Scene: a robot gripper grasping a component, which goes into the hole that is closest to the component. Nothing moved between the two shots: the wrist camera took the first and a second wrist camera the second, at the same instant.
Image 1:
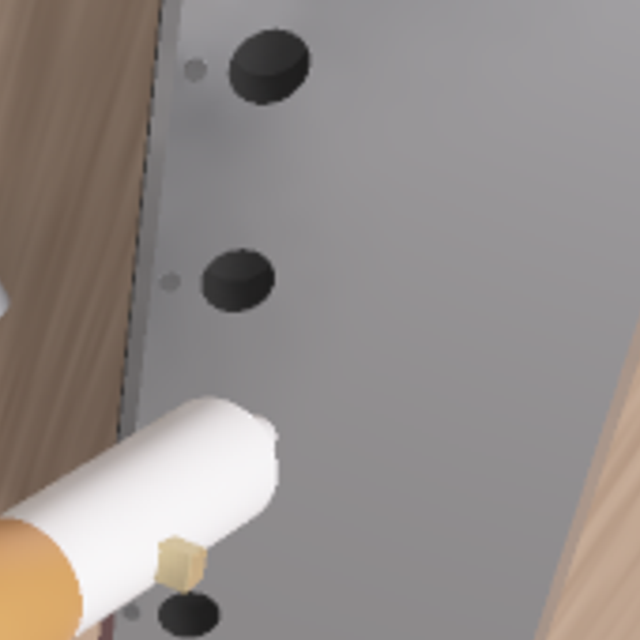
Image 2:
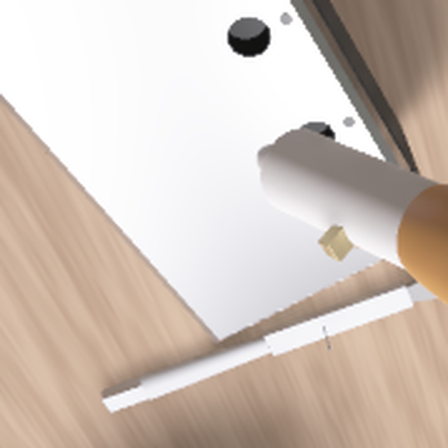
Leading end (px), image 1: (258, 434)
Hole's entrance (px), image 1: (237, 281)
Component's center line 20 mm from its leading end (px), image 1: (113, 527)
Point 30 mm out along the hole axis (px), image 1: (227, 459)
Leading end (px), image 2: (265, 156)
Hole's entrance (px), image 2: (249, 37)
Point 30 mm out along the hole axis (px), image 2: (276, 146)
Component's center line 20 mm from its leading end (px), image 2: (366, 201)
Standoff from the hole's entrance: 28.5 mm
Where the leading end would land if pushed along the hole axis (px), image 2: (241, 52)
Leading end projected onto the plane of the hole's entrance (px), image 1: (265, 266)

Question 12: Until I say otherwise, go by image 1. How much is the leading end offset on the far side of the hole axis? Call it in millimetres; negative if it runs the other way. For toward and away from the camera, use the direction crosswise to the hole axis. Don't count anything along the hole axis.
-1.4

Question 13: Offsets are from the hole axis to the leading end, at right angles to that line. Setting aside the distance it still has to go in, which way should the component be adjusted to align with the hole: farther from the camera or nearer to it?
Farther

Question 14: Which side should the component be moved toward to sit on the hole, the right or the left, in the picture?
left

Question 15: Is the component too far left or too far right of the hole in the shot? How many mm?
Right, 2.4 mm

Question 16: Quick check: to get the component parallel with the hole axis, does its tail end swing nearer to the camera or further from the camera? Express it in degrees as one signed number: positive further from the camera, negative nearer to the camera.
9.2

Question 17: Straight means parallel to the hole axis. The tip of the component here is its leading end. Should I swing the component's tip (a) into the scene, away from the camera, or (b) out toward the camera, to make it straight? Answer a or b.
b

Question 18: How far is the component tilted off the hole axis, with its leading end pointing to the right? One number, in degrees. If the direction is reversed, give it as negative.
32.3
